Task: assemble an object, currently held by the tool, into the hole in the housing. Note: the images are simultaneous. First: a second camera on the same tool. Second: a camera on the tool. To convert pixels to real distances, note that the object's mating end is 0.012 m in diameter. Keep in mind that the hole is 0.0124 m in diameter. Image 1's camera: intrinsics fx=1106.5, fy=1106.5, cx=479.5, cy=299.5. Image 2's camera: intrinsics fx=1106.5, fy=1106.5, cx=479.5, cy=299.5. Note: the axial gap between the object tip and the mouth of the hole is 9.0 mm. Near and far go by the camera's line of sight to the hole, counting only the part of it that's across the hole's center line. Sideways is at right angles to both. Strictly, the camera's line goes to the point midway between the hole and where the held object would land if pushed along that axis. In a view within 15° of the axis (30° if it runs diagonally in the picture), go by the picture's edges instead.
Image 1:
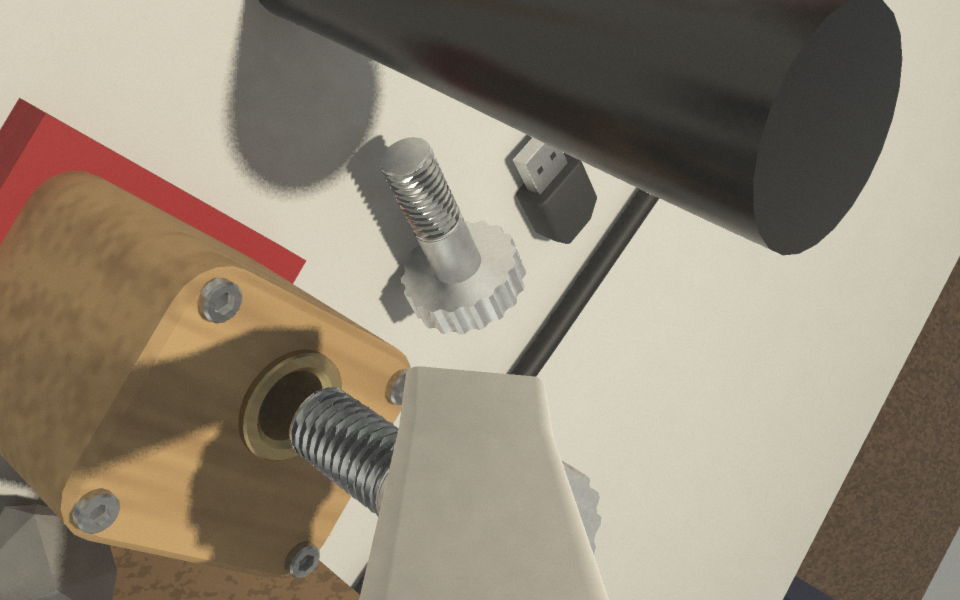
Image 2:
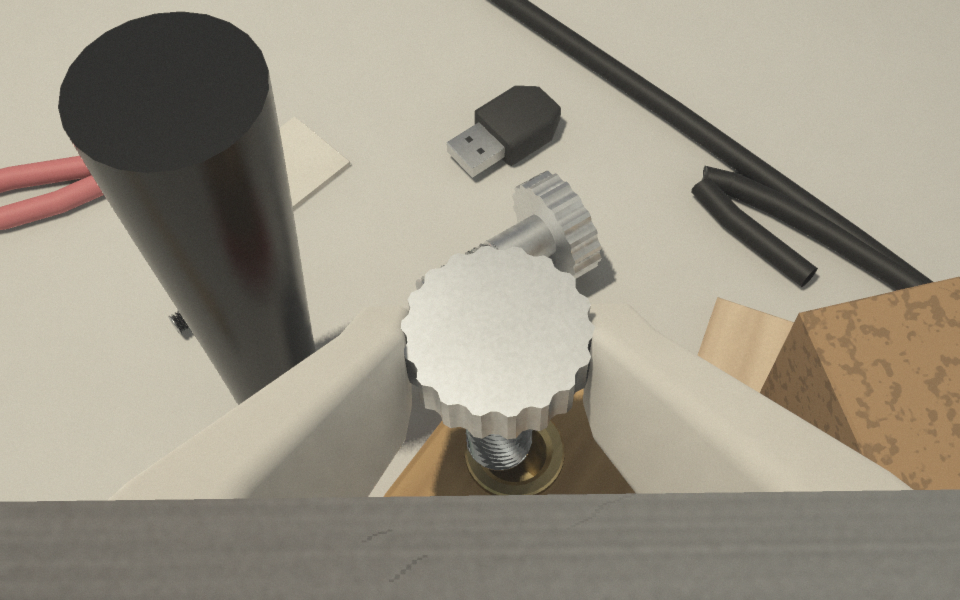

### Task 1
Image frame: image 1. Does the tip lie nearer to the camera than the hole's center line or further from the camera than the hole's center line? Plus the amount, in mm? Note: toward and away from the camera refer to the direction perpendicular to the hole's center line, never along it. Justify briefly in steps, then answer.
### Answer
Image 1: tip at x=319, y=421, hole at x=295, y=408
Image 2: tip at x=499, y=441, hole at x=514, y=449
Let g be the gap along the axis, d the offset away from image 1's camera, and s the offset downward in image 1
s ≈ -0.6 mm
In image 1 it looks 4.0 mm out along the axis: 0.73 g + 0.69 d = 4.0
In image 2 it looks -2.9 mm across the axis (right is positive): 0.66 d + 0.75 s = -2.9
Solving: g = 9.0 mm, d = -3.7 mm
=> nearer, 3.7 mm

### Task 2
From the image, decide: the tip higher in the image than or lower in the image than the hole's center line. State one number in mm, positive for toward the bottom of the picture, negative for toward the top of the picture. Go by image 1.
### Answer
-0.6

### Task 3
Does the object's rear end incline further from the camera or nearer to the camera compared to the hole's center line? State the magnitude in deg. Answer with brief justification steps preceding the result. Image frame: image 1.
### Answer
Tip at x=319, y=421
10 mm back along its center line: x=360, y=450
If it were straight, that would be at x=360, y=451
The difference has a component of 0.7 px nearer to the camera
At about 4.34 px/mm, that's 0.7 / 4.34 = 0.2 mm
Its rear end leans asin(0.2 / 10) = 1° that way, so its tip points further from the camera
=> nearer, 1°

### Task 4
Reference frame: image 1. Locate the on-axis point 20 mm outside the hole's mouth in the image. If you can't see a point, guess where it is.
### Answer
x=374, y=466

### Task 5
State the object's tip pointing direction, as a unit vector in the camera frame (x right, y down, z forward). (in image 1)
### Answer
[-0.68, -0.36, 0.63]

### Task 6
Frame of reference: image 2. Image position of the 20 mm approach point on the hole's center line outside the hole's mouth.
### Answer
x=516, y=405

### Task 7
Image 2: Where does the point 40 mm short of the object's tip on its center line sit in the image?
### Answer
x=498, y=340

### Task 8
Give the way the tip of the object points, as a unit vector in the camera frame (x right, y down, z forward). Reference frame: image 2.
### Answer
[0.02, 0.49, 0.87]

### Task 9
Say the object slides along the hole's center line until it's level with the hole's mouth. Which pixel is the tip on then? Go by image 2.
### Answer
x=498, y=460

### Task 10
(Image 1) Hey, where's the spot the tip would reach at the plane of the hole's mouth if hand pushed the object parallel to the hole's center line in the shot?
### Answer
x=285, y=395
